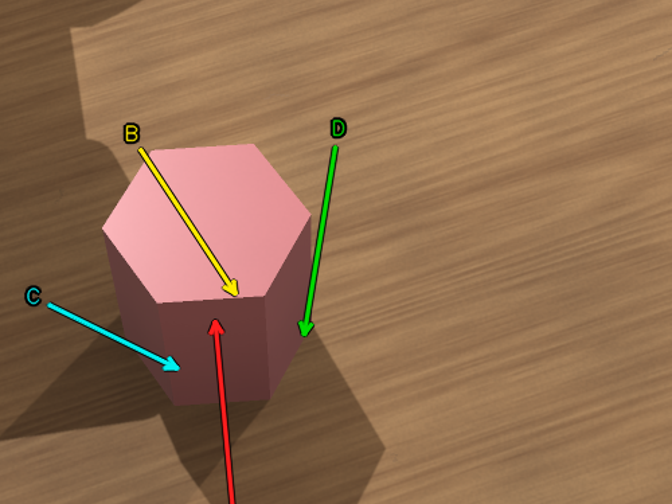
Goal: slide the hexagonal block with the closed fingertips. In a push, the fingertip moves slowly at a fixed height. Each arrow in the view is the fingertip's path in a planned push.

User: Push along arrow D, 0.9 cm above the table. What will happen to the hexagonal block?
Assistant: It slides, and turns clockwise by about 25° (seen from above).
